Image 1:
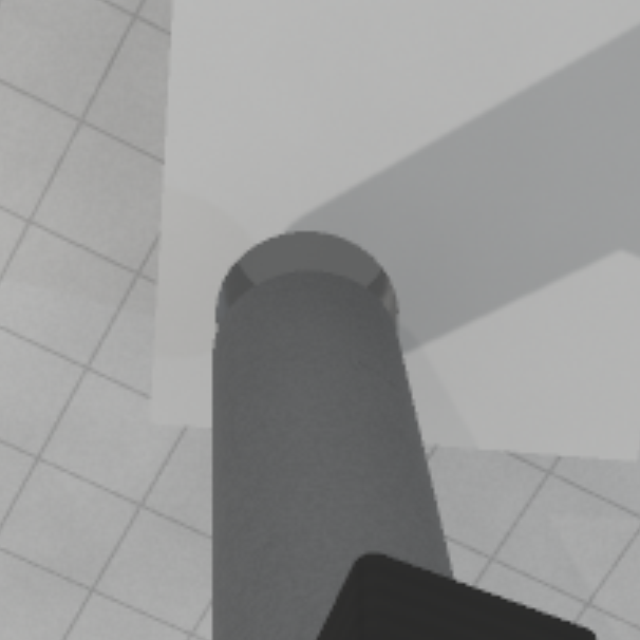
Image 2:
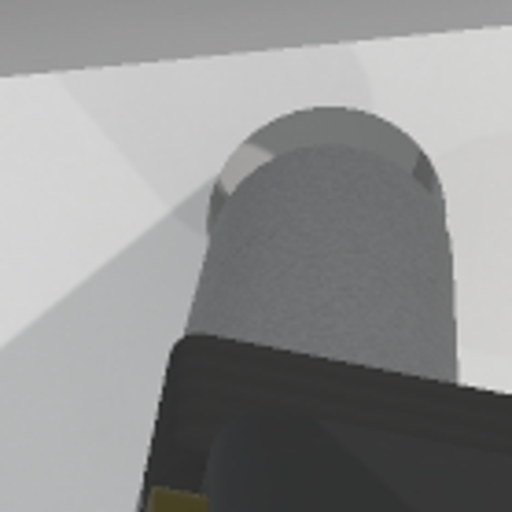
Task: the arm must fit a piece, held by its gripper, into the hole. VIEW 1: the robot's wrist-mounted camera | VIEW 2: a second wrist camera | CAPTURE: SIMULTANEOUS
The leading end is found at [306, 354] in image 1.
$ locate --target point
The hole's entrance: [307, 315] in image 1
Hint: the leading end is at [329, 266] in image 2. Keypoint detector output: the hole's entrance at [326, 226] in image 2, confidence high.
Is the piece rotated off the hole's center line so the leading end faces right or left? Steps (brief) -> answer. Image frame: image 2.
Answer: Leading end at [329, 266]
10 mm back along its center line: [324, 309]
If it were straight, that would be at [334, 312]
The difference has a component of 9.7 px left
At about 11.63 px/mm, that's 9.7 / 11.63 = 0.8 mm
Its rear end leans asin(0.8 / 10) = 5° that way, so its leading end points right
So: right

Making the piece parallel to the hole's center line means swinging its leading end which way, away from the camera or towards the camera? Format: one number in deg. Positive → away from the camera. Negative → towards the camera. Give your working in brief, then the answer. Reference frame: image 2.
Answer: If it were straight, the piece would be seen about 23° from end-on
It's seen about 21° from end-on
Its rear end leans 23 - 21 = 2° towards the camera, so its leading end points away from the camera
So: -2
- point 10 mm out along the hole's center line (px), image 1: [305, 353]
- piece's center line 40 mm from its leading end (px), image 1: [331, 571]
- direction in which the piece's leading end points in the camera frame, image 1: [-0.08, -0.34, 0.94]
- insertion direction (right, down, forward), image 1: [0.00, -0.31, 0.95]
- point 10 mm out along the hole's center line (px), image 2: [331, 267]
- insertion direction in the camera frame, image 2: [0.00, -0.58, 0.81]
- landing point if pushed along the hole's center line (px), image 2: [324, 225]
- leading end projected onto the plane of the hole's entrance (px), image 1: [308, 316]
